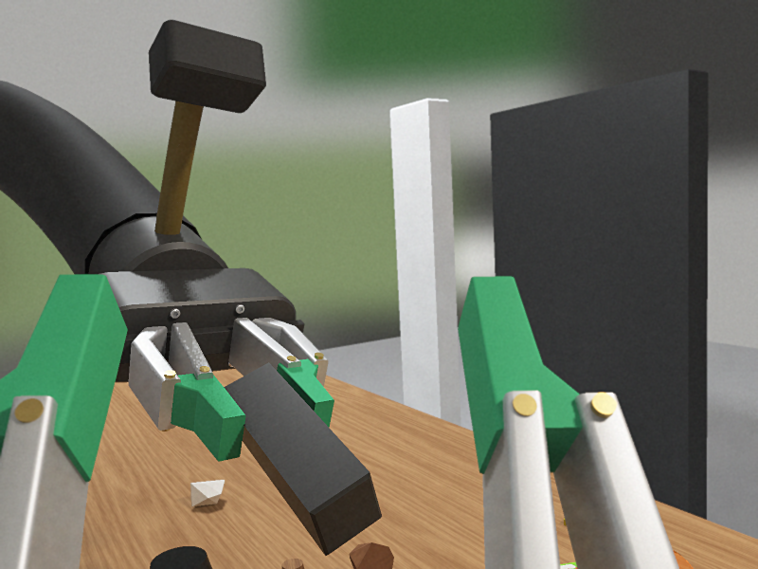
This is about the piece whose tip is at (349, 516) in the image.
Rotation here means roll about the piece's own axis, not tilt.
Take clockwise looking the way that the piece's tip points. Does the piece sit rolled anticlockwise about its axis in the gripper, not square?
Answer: No

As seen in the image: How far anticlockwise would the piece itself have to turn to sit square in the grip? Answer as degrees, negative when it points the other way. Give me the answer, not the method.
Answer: -25

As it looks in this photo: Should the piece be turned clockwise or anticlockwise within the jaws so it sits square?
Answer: Clockwise

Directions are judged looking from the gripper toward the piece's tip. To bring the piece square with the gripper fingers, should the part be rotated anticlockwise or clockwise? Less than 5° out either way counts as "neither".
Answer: Anticlockwise
